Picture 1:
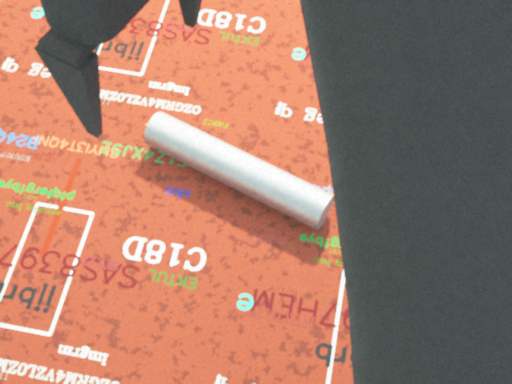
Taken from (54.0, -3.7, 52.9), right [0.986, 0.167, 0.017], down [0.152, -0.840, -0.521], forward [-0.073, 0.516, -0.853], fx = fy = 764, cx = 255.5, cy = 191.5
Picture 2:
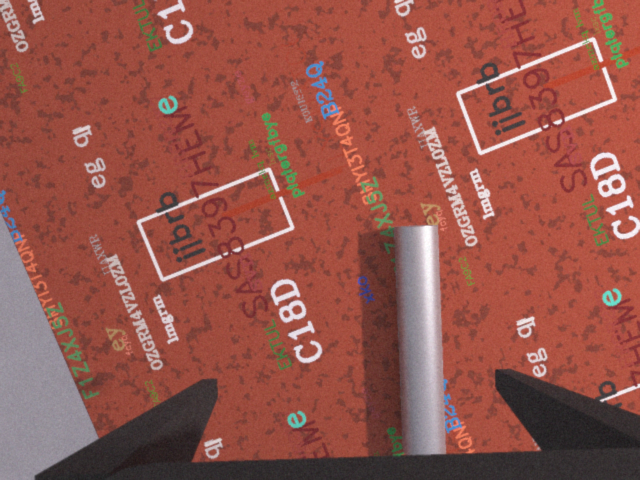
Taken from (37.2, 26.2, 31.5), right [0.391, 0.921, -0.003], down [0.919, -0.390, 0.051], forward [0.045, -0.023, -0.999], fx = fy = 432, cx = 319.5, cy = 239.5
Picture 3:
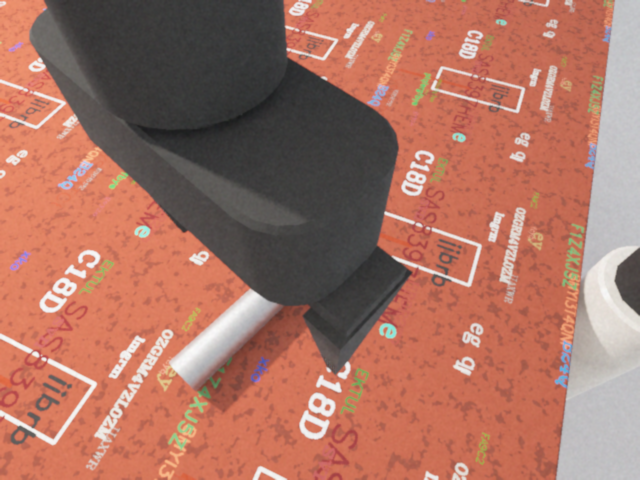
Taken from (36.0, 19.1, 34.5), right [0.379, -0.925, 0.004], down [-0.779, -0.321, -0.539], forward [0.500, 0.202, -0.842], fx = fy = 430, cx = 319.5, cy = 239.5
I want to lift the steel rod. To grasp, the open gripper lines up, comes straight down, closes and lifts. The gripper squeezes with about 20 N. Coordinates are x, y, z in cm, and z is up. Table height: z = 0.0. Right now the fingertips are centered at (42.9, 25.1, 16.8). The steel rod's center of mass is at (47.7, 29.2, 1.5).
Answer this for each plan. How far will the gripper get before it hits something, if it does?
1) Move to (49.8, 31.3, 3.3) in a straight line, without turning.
All the way
